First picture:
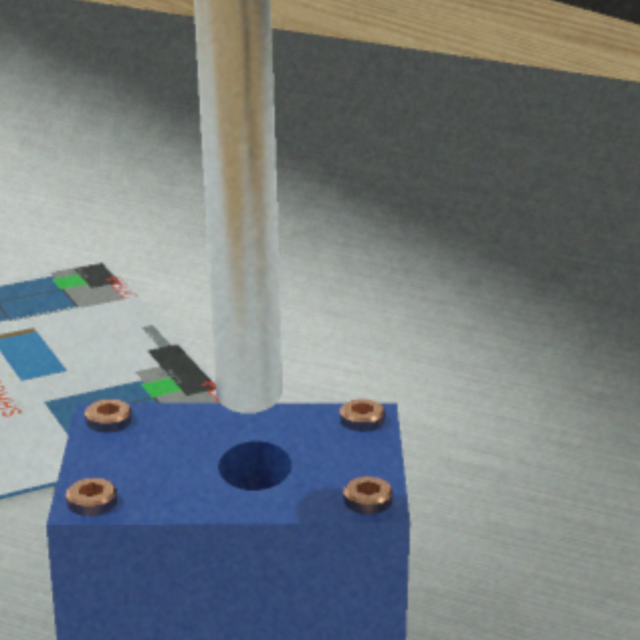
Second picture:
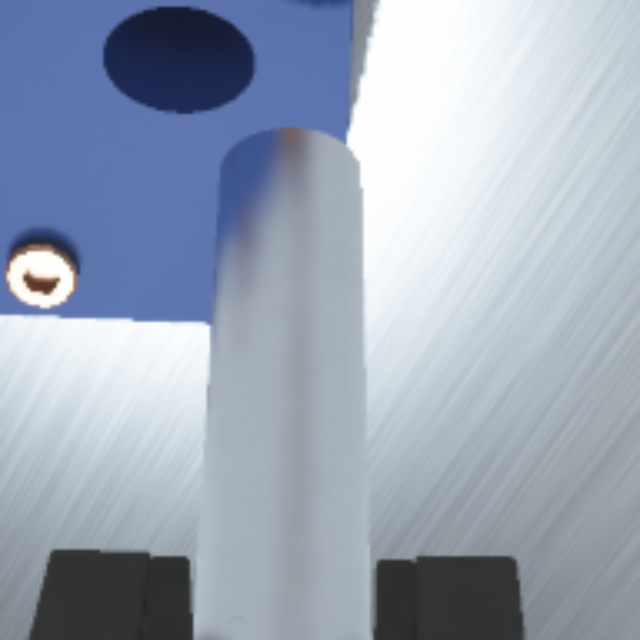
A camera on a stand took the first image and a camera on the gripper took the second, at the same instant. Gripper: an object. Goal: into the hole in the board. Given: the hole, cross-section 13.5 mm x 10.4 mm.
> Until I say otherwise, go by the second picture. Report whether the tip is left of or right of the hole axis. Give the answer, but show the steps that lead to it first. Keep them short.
Tip at [290, 174], hole at [179, 60]
Gap along the axis ≈ 18.1 mm
Pushed straight in, it lands at [299, 68]
Its miss has a component of 120.4 px right
Scale that way ≈ 11.41 px/mm
Offset = 120.4 / 11.41 = 10.6 mm
Final answer: right
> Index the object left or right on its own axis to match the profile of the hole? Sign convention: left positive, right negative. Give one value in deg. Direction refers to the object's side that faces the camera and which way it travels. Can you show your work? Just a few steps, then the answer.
Across its tip, its midline runs from [220, 174] to [361, 173]
Matched to the hole, that would run from [220, 172] to [361, 176]
So it's rolled about 2° left
Final answer: -2
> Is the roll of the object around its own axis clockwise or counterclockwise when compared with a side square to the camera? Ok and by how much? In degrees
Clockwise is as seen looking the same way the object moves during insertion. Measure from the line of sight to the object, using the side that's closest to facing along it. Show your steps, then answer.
Across its tip, its midline runs from [220, 174] to [361, 173]
Square to the camera, that would run from [220, 172] to [361, 175]
So it's rolled about 2° counterclockwise
Final answer: 2° counterclockwise
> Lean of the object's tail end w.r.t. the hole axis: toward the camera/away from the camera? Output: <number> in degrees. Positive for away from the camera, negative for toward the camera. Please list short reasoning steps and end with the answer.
If it were straight, the object would be seen about 30° from end-on
It's seen about 32° from end-on
Its tail end leans 32 - 30 = 2° away from the camera, so its tip points toward the camera
Final answer: 2
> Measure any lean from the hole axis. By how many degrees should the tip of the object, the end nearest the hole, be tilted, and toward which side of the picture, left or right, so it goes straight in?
2° to the right
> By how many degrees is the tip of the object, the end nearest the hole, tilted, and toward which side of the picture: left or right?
2° to the left
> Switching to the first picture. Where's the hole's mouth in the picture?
[255, 465]
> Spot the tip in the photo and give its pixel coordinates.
[249, 389]
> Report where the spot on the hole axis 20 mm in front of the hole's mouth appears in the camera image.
[252, 339]
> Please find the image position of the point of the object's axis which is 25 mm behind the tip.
[241, 214]
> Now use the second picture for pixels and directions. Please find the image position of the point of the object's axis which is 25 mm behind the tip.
[287, 350]
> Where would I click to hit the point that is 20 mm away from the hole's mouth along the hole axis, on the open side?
[161, 177]
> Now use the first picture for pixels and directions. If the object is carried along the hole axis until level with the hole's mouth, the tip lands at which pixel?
[251, 505]
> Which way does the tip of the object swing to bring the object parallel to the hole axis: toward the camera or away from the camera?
toward
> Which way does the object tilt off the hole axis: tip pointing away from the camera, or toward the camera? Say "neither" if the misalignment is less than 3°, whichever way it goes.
neither
